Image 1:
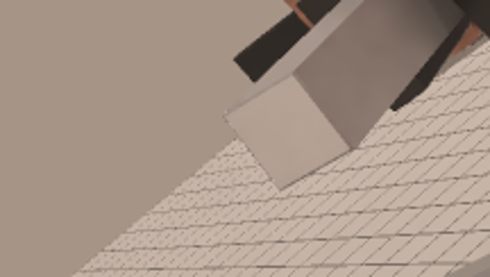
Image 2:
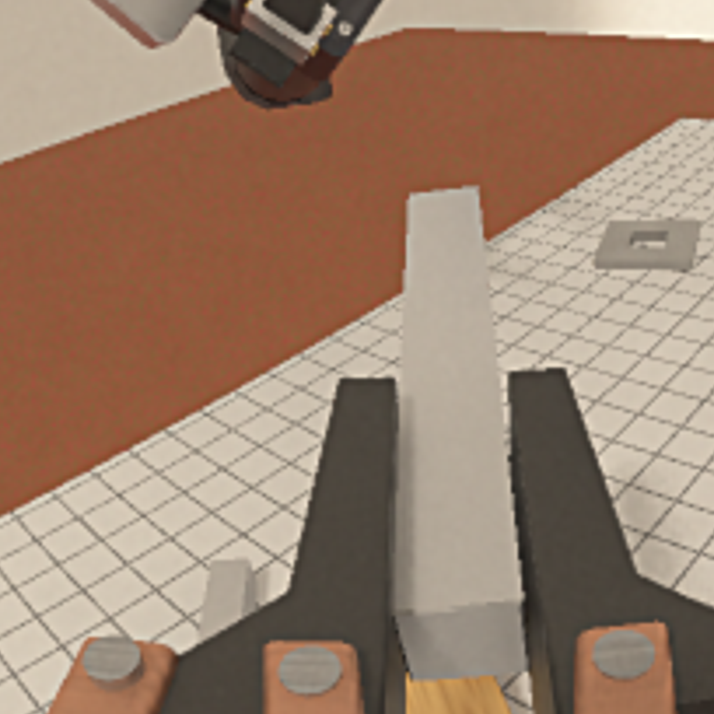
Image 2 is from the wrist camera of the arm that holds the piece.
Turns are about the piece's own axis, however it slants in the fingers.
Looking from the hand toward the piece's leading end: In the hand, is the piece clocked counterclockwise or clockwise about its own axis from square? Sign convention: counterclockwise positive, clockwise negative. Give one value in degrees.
4.6
